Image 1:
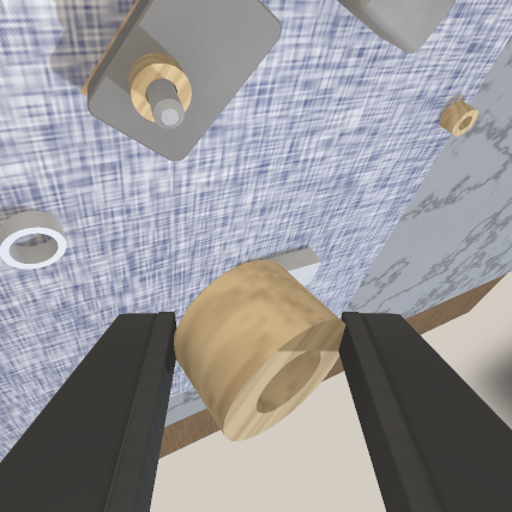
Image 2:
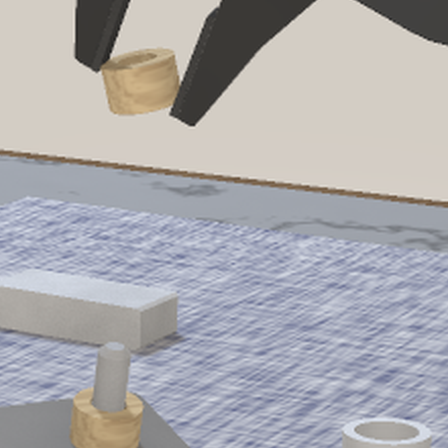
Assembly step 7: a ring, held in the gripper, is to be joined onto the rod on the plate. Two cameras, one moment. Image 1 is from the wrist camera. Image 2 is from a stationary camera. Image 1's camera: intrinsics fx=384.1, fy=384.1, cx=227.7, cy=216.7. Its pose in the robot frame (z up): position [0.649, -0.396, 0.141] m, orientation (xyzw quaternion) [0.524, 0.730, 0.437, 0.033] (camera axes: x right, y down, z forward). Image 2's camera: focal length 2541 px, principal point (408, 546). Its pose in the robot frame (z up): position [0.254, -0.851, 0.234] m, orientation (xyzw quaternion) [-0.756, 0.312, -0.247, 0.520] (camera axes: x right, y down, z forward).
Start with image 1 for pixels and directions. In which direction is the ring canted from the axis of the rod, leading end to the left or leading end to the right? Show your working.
Leading end at (233, 314)
10 mm back along its center line: (280, 370)
If it were straight, that would be at (255, 382)
The difference has a component of 27.2 px to the right
At about 8.36 px/mm, that's 27.2 / 8.36 = 3.3 mm
Its tail end leans asin(3.3 / 10) = 19° that way, so its leading end points to the left
Final answer: Left

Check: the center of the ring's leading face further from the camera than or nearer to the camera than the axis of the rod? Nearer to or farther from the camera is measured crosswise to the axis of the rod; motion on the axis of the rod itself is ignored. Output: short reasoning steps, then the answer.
Image 1: leading end at (233, 314), rod at (169, 117)
Image 2: leading end at (146, 103), rod at (115, 346)
Let g be the gap along the axis, d the offset away from image 1's camera, and s the offset to the right in image 1
s ≈ -0.9 mm
In image 1 it looks 27.5 mm out along the axis: 0.41 g + 0.91 d + 0.01 s = 27.5
In image 2 it looks 62.2 mm out along the axis: 0.89 g + 0.44 d + 0.06 s = 62.2
Solving: g = 70.8 mm, d = -1.7 mm
Final answer: Nearer

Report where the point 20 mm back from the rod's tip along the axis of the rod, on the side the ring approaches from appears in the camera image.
(181, 151)

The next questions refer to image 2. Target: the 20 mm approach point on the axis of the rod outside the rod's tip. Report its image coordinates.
(123, 279)

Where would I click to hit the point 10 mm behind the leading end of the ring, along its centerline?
(138, 65)

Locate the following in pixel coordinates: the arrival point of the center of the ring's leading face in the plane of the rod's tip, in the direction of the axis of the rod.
(117, 349)

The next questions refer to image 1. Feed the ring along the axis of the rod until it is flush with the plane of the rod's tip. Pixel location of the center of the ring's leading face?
(164, 111)
